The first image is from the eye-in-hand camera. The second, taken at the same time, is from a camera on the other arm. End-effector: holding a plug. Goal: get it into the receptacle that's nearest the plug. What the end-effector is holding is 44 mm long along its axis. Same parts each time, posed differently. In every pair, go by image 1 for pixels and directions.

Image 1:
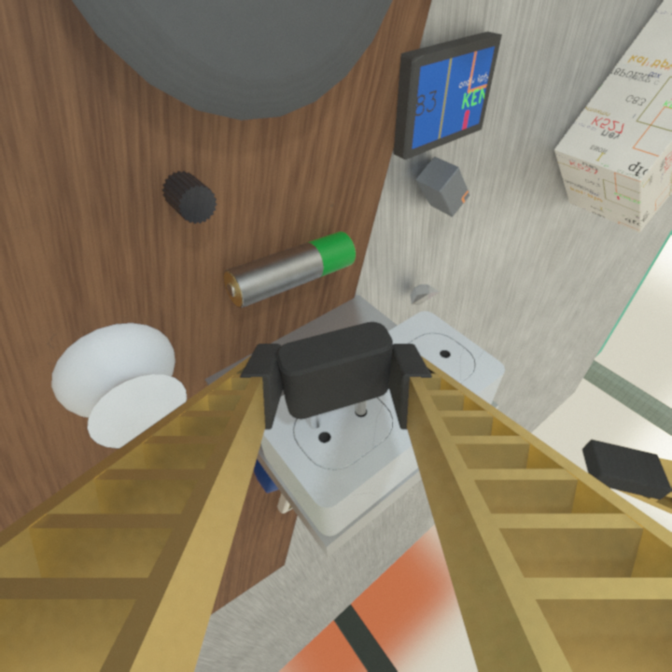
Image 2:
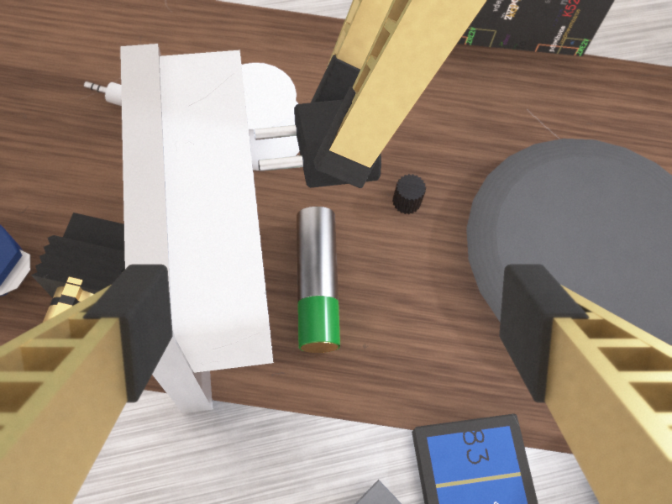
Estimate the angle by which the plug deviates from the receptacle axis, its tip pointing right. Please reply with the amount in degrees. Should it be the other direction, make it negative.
+0.7
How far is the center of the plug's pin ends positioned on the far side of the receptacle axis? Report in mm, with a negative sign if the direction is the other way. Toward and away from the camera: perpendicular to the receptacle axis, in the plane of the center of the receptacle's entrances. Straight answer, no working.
+1.9
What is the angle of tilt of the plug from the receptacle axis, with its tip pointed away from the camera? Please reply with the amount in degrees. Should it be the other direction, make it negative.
+0.5
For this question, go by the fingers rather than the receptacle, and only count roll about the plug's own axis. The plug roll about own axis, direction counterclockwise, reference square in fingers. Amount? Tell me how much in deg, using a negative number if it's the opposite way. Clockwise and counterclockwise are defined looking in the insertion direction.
+18.1
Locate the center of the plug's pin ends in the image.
[338, 417]
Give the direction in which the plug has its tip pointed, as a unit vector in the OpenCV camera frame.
[0.03, 0.69, 0.73]

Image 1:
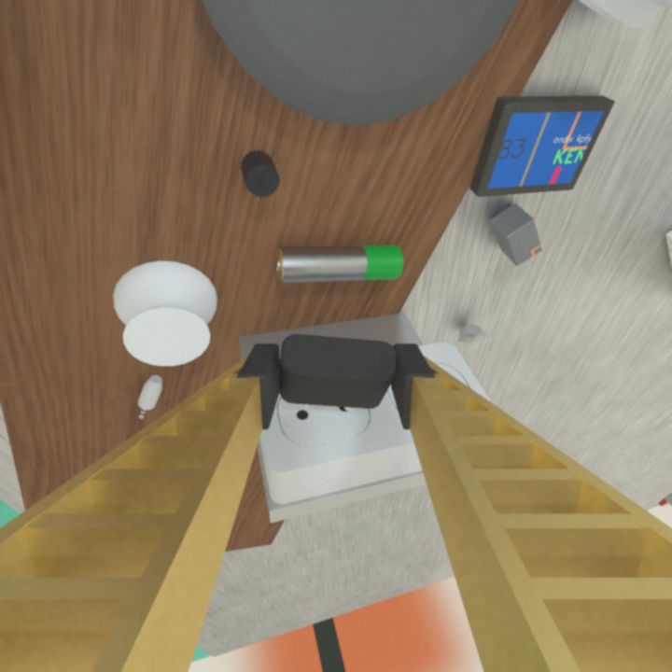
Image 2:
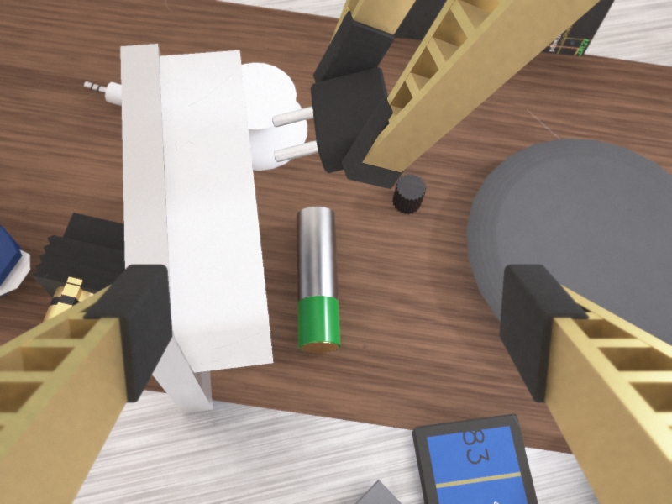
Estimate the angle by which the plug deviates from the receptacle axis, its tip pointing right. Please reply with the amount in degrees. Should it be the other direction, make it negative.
-3.9
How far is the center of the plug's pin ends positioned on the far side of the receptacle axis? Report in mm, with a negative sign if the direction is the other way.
-3.6
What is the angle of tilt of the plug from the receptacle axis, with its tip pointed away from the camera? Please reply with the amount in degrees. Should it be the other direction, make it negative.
+14.1
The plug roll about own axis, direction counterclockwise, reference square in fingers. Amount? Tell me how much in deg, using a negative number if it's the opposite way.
-1.4
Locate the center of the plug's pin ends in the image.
[326, 405]
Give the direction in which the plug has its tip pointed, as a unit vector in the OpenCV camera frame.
[-0.12, 0.51, 0.85]

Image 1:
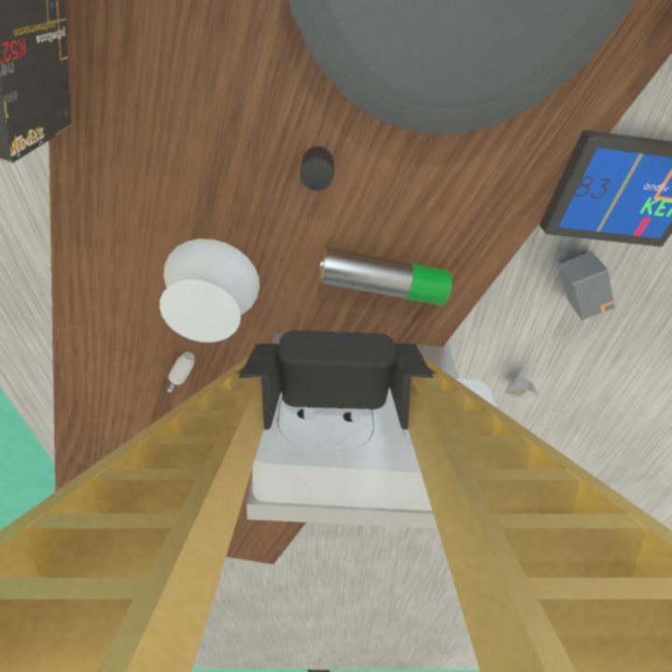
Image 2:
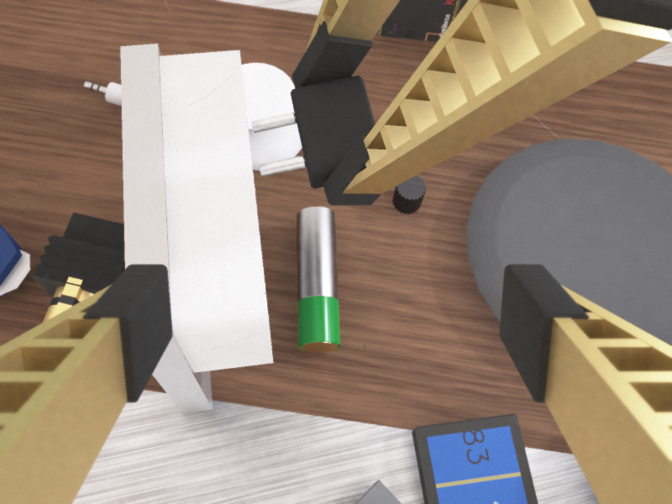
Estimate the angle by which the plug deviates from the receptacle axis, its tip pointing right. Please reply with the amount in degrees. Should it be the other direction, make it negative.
+3.1
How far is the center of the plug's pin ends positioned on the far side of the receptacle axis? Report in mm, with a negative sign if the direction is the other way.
-1.8
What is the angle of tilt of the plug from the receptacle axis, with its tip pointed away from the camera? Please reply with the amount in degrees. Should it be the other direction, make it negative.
+7.1
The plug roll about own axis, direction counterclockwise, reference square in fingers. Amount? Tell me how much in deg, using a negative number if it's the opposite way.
-0.3
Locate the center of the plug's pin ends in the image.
[332, 416]
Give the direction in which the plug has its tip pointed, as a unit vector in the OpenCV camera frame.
[-0.05, 0.67, 0.74]

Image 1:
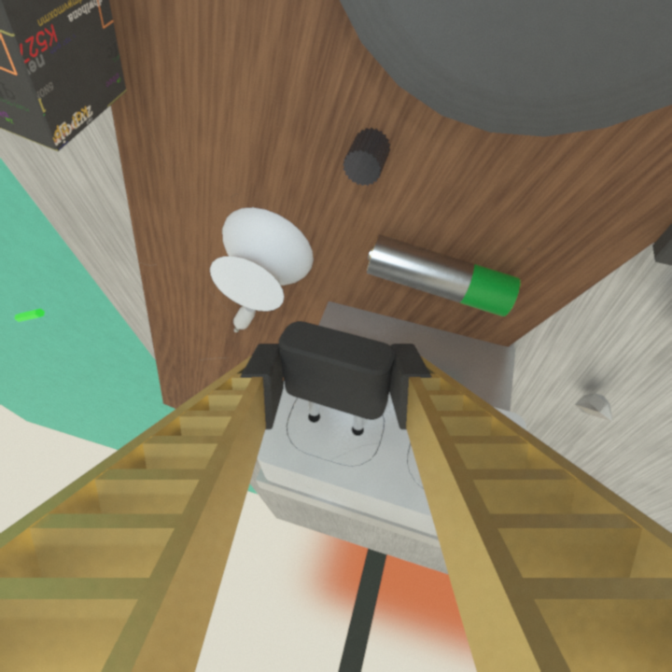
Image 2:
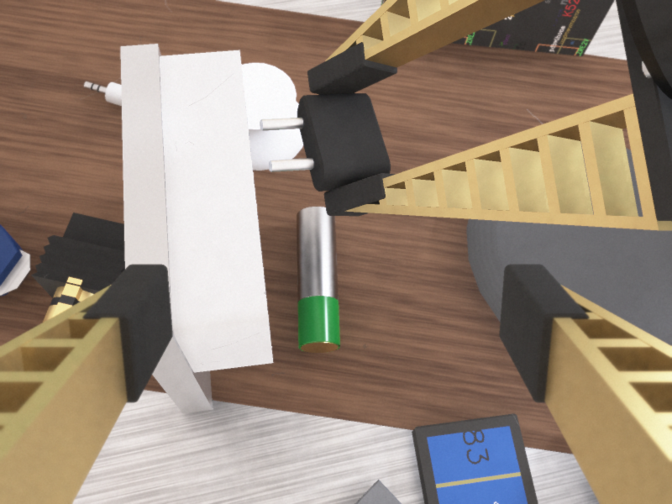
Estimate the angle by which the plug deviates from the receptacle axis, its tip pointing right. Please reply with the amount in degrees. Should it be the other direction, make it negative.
+1.5
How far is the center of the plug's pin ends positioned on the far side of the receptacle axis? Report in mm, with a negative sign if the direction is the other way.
-0.3
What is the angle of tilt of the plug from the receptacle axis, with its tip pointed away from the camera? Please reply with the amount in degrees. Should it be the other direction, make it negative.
-10.8
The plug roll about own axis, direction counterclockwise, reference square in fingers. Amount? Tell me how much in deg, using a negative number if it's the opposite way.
-20.5
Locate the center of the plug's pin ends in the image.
[335, 418]
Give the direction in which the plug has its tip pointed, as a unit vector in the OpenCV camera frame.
[0.00, 0.70, 0.71]
